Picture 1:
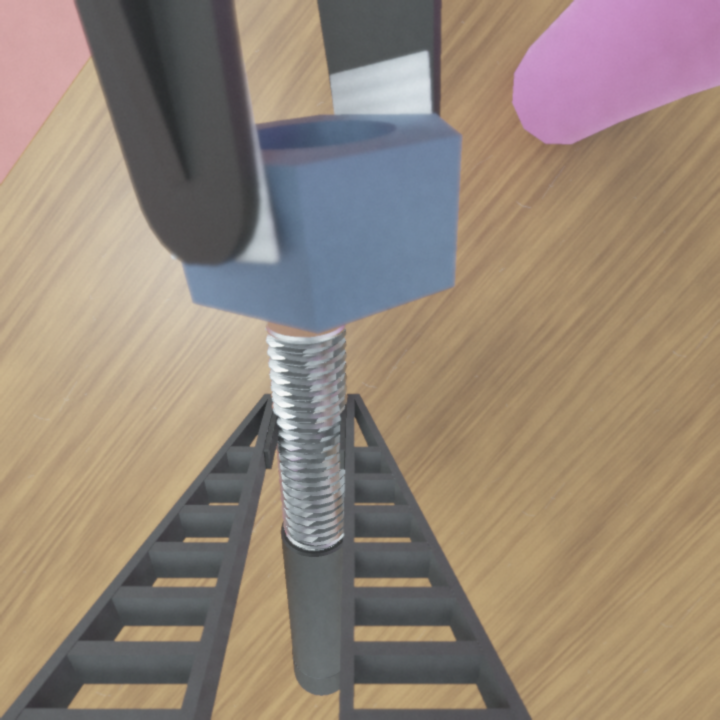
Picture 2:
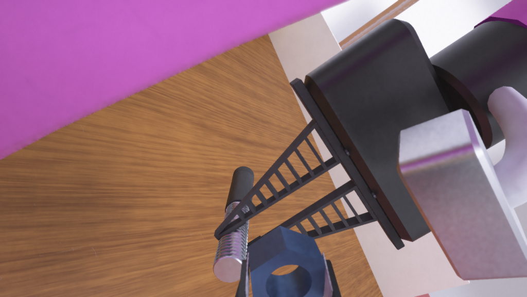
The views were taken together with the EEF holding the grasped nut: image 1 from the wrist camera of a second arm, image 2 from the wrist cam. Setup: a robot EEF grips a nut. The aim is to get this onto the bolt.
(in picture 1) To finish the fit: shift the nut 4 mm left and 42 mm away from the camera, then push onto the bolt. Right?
Not yet. Swing the nut's rear end 4 degrees right and 5 degrees away from the camera, pivoting on its leading end. Then make that move, and push it straight on.
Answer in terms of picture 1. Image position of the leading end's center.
(326, 267)
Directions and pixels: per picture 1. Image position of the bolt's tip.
(305, 321)
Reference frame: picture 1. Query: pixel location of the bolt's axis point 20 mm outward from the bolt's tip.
(301, 238)
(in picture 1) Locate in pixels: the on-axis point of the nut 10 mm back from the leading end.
(318, 193)
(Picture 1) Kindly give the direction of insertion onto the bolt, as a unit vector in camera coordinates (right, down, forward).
[0.00, 0.89, 0.46]
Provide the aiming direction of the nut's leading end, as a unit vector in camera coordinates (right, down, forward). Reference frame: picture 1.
[0.07, 0.83, 0.55]
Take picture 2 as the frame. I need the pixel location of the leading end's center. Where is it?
(281, 258)
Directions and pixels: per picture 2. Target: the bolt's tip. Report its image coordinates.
(228, 270)
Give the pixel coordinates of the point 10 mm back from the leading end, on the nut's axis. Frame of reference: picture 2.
(285, 272)
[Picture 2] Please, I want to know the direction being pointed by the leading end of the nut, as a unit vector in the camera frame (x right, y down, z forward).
[-0.12, -0.31, 0.94]
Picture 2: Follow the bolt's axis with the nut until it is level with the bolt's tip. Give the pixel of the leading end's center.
(279, 227)
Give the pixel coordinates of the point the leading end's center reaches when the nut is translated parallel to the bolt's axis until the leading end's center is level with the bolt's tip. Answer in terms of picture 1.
(330, 421)
